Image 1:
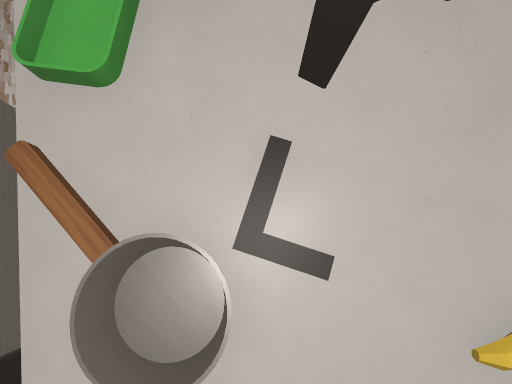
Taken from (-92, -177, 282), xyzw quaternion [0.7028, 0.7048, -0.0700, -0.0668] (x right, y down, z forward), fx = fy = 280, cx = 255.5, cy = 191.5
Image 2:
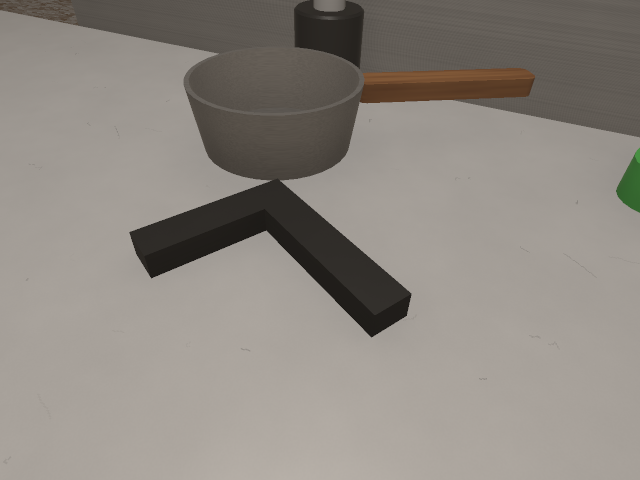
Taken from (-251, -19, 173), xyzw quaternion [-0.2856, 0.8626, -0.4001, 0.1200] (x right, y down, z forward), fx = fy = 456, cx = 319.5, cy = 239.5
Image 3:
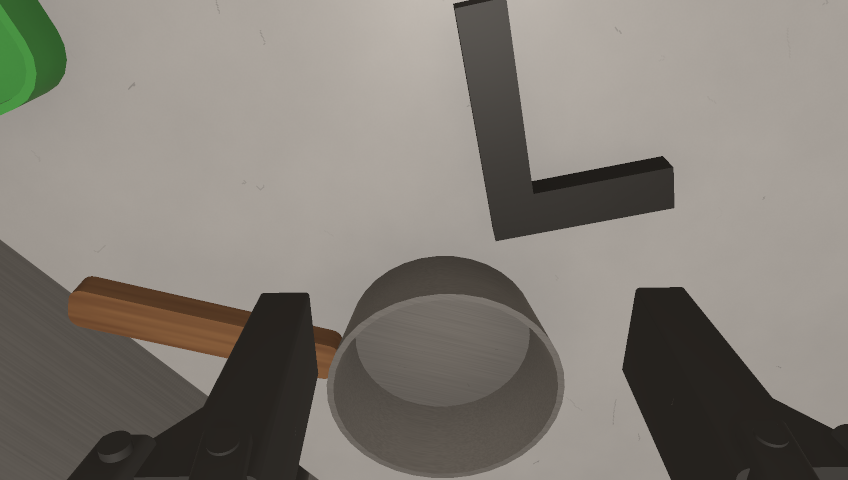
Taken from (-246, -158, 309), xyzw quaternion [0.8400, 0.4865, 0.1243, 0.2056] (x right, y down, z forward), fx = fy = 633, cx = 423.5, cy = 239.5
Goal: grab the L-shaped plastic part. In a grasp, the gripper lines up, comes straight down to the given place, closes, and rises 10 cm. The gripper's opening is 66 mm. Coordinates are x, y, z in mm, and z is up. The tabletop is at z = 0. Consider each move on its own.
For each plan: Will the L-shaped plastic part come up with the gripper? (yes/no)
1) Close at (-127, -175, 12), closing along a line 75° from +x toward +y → yes
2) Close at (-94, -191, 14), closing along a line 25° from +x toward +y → no
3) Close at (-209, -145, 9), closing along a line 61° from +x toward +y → no
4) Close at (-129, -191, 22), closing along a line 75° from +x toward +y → no
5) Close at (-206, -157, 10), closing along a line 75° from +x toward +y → yes
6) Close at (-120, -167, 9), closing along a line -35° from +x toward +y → no
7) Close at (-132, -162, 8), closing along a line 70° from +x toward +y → yes
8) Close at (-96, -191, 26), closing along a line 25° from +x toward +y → no
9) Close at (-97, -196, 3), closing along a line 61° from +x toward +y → no
